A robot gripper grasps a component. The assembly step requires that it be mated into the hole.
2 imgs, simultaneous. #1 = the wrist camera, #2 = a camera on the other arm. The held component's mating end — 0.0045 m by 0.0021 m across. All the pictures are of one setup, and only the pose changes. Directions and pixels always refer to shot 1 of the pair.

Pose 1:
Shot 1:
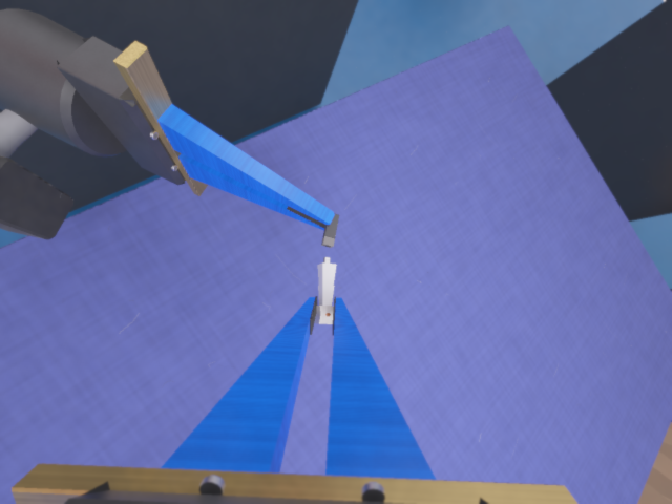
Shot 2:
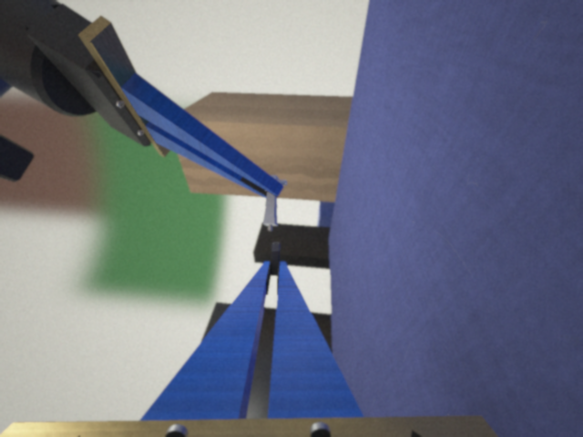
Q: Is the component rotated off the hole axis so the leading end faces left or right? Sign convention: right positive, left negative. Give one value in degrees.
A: -8.8

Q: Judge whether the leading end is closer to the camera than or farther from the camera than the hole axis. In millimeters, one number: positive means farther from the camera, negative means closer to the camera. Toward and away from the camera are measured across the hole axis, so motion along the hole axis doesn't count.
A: -5

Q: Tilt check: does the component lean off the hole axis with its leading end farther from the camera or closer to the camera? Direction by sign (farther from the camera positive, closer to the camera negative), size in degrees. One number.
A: -2.1

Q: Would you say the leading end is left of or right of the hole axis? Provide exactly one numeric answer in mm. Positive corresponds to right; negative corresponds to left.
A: 1

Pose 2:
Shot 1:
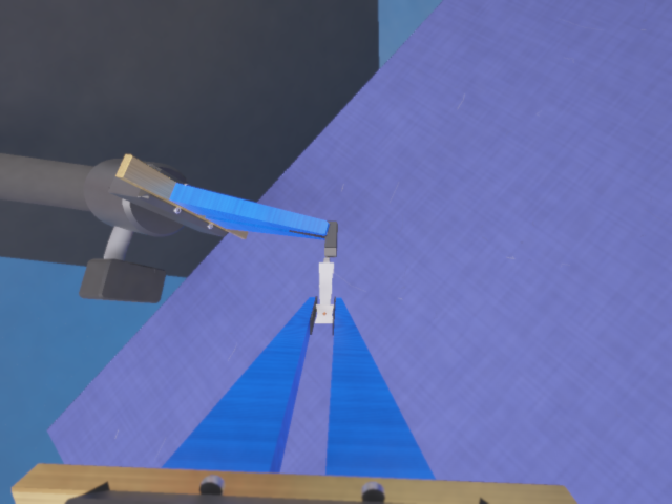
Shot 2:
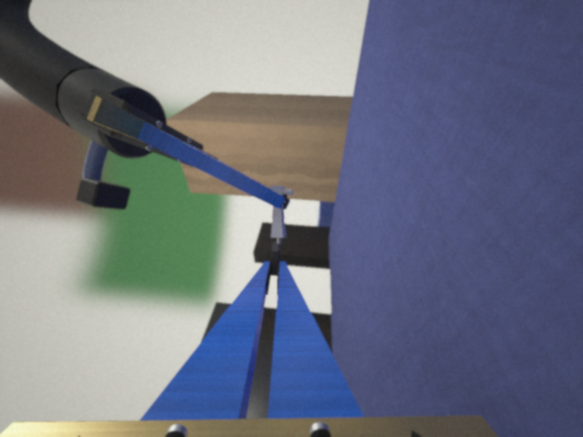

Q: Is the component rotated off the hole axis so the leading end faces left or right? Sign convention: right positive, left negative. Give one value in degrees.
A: -0.4

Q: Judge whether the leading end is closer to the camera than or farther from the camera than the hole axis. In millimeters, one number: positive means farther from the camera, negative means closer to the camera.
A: 3

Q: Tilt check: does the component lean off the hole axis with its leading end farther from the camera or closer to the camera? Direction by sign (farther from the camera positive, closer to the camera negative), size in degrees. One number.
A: 2.6

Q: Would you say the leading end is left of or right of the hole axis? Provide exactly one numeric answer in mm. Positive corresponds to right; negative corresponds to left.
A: -3

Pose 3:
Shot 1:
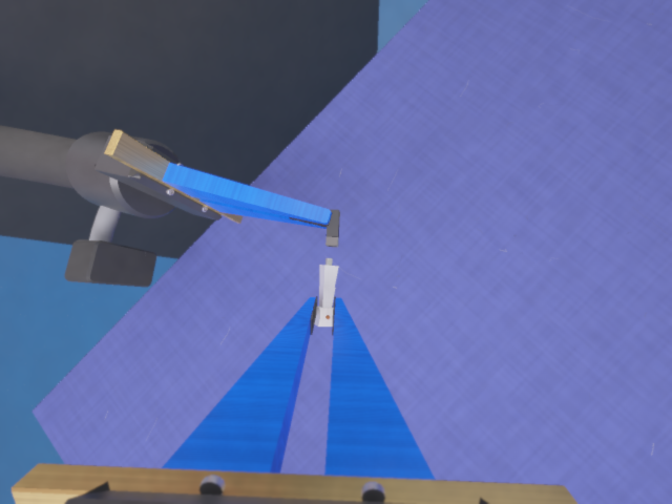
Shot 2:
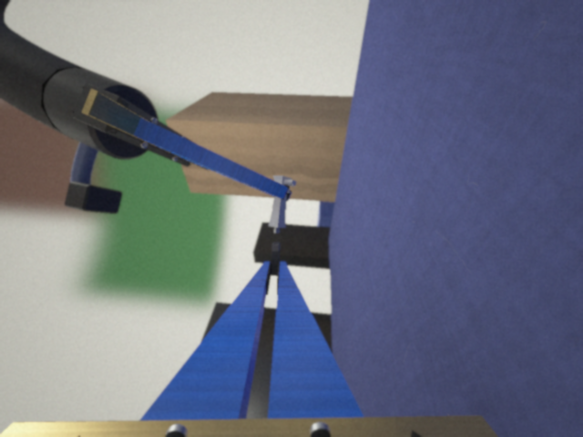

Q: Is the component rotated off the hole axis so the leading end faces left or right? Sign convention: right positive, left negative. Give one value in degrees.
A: 1.7

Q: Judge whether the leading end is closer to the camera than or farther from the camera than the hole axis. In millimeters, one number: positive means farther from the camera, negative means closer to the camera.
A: 0

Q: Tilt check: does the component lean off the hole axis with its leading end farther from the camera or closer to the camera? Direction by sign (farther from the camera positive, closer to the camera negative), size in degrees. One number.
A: -5.8

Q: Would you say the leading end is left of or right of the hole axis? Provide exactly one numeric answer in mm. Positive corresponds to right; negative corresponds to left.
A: -1
